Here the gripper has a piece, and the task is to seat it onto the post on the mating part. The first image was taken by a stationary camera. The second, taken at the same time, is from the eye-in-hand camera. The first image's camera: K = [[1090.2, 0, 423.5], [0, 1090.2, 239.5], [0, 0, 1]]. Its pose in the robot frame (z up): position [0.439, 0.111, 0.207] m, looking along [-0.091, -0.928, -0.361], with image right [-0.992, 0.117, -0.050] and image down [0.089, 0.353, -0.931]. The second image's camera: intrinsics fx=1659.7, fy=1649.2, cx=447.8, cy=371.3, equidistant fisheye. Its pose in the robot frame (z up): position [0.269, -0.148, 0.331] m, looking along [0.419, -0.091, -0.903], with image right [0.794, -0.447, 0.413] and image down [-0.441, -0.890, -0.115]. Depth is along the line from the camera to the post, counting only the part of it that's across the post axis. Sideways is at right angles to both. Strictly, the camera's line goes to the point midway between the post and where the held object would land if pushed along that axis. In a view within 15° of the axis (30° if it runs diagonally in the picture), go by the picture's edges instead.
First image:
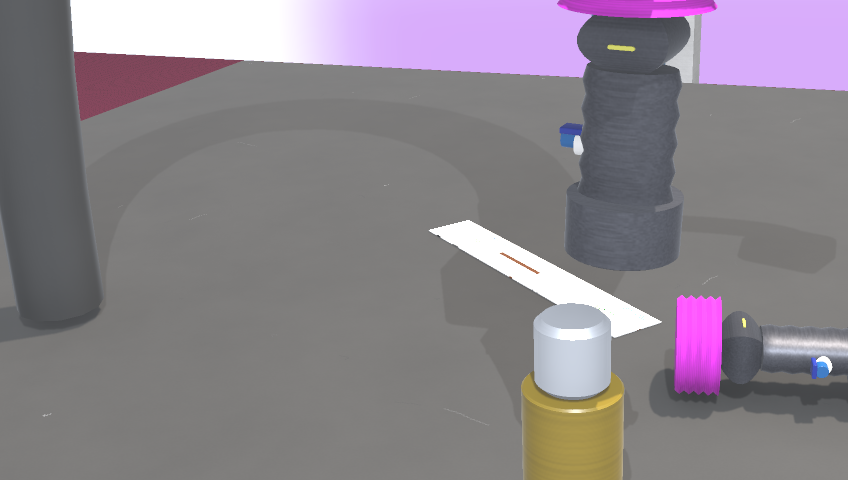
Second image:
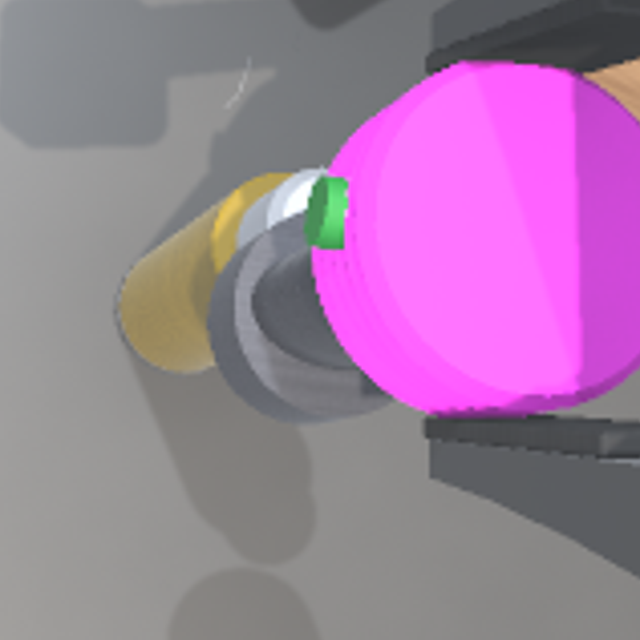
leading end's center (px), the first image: (621, 249)
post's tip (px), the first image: (572, 316)
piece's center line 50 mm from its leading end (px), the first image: (632, 66)
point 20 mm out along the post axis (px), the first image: (572, 245)
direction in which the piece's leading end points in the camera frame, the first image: [0.01, 0.93, 0.36]
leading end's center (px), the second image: (304, 325)
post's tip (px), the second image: (330, 225)
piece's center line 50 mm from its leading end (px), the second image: (425, 274)
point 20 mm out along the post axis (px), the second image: (376, 199)
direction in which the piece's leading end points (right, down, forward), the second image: [-0.38, 0.10, 0.92]
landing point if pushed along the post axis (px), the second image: (278, 336)
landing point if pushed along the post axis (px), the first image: (620, 291)
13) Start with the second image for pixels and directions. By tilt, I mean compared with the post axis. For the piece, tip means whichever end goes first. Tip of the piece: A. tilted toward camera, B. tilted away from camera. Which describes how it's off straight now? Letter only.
B
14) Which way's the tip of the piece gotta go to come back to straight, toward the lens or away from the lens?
Toward
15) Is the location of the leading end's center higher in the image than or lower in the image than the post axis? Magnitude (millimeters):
lower, 12.3 mm
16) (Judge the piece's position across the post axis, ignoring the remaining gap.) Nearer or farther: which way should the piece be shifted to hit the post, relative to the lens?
Farther
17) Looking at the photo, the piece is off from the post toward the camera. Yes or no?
Yes
